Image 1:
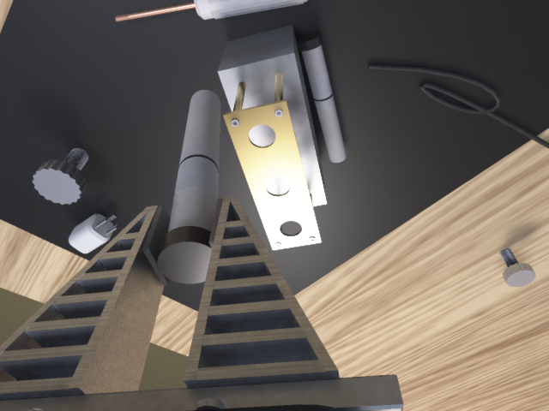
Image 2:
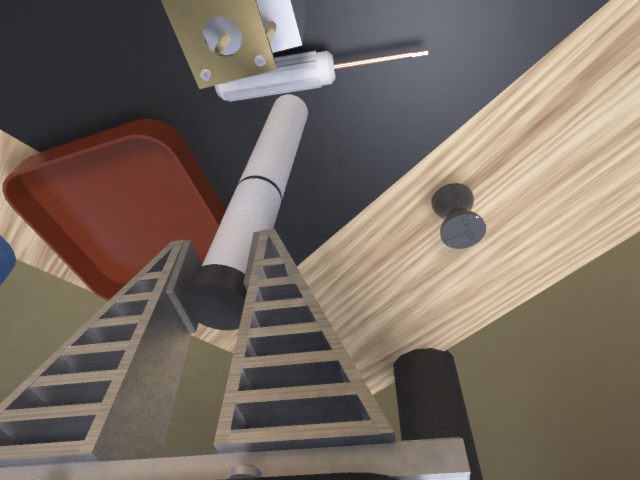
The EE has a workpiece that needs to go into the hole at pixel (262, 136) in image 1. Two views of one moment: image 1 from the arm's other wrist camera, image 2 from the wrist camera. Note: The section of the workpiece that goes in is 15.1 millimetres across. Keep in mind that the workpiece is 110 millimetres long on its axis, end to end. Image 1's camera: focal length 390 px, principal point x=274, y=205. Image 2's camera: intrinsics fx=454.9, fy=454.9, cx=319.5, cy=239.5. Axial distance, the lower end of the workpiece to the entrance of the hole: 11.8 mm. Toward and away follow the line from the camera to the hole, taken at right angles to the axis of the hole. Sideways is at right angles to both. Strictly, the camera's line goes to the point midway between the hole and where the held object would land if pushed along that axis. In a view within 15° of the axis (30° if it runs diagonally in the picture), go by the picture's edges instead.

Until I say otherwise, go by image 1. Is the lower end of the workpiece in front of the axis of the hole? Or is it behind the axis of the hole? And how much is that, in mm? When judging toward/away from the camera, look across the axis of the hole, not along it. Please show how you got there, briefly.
Image 1: tip at x=205, y=103, hole at x=262, y=136
Image 2: tip at x=290, y=110, hole at x=222, y=37
Let g be the gap along the axis, d the offset away from image 1's camera, and s the offset to the right in image 1
s ≈ -33.0 mm
In image 1 it looks -14.4 mm out along the axis: 0.51 g + 0.85 d + 0.12 s = -14.4
In image 2 it looks 8.6 mm out along the axis: 0.35 g - 0.86 d + 0.37 s = 8.6
Solving: g = 11.8 mm, d = -19.4 mm
Final answer: In front, 19.4 mm
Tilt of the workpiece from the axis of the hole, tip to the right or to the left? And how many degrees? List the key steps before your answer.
Tip at x=205, y=103
50 mm back along its center line: x=200, y=155
If it were straight, that would be at x=187, y=157
The difference has a component of 12.3 px to the right
At about 2.48 px/mm, that's 12.3 / 2.48 = 5.0 mm
Its back end leans asin(5.0 / 50) = 6° that way, so its tip points to the left
Final answer: Left, 6°
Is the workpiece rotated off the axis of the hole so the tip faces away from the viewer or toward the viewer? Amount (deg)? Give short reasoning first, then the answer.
If it were straight, the workpiece would be seen about 28° from end-on
It's seen about 25° from end-on
Its back end leans 28 - 25 = 3° toward the viewer, so its tip points away from the viewer
Final answer: Away, 3°
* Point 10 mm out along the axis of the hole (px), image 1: x=261, y=145
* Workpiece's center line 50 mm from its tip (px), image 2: x=266, y=175
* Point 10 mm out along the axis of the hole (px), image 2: x=218, y=45
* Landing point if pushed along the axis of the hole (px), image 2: x=292, y=98
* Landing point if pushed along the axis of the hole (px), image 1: x=209, y=93
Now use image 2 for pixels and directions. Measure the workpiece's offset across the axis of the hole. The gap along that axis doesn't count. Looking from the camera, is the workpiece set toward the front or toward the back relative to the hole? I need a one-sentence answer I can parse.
It is set toward the back.
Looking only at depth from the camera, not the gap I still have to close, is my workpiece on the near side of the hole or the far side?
It's on the far side.
